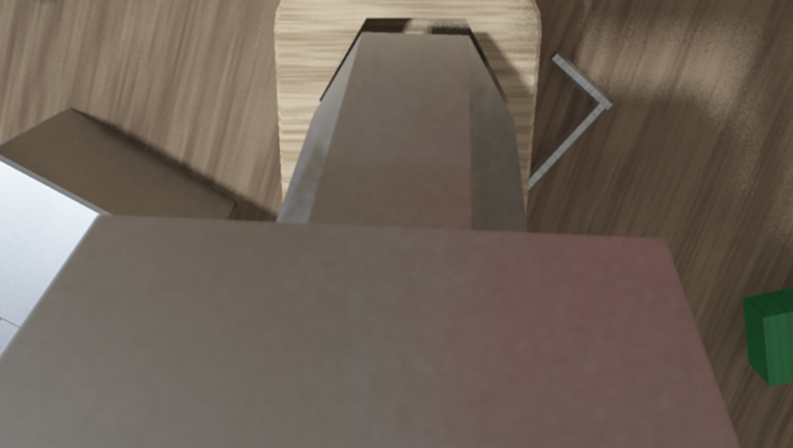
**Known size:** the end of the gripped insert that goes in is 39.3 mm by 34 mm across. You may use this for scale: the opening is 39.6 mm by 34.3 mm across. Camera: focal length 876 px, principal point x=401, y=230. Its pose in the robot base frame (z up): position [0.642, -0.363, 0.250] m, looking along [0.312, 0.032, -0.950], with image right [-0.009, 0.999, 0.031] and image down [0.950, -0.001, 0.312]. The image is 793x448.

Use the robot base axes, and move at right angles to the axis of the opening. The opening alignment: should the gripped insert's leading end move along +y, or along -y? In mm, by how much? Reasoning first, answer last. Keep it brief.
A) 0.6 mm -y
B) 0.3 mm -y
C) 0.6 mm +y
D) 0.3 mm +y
Move right ≈ 0.5 mm, along [-0.15, 0.99, 0.02]
Move farther from the camera ≈ 0.8 mm, along [0.98, 0.15, -0.14]
y: 0.5 × 0.99 + 0.8 × 0.15 = 0.6 mm
Answer: C
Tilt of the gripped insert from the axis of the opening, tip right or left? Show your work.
Tip at x=413, y=115
50 mm back along its center line: x=397, y=257
If it were straight, that would be at x=428, y=226
The difference has a component of 35.0 px left
At about 6.84 px/mm, that's 35.0 / 6.84 = 5.1 mm
Its back end leans asin(5.1 / 50) = 6° that way, so its tip points right
Answer: right
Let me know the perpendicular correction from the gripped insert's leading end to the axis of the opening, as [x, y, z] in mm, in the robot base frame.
[0.8, 0.6, -0.1]
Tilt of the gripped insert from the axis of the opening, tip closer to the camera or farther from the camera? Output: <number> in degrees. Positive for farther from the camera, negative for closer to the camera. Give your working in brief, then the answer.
Tip at x=413, y=115
50 mm back along its center line: x=397, y=257
If it were straight, that would be at x=428, y=226
The difference has a component of 28.3 px farther from the camera
At about 6.09 px/mm, that's 28.3 / 6.09 = 4.6 mm
Its back end leans asin(4.6 / 50) = 5° that way, so its tip points closer to the camera
Answer: -5
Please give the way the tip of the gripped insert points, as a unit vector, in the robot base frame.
[-0.24, 0.09, -0.97]
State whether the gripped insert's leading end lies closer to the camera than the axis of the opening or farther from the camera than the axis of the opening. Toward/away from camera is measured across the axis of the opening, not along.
closer
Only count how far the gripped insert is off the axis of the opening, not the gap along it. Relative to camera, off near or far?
Near
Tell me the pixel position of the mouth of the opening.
x=414, y=100
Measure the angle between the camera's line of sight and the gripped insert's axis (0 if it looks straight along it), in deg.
25
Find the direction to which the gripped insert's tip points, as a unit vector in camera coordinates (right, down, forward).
[0.06, -0.53, 0.84]
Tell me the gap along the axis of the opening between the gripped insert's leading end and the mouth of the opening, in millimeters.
12.0
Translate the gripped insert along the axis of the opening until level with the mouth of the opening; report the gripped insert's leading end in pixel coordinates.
x=411, y=97
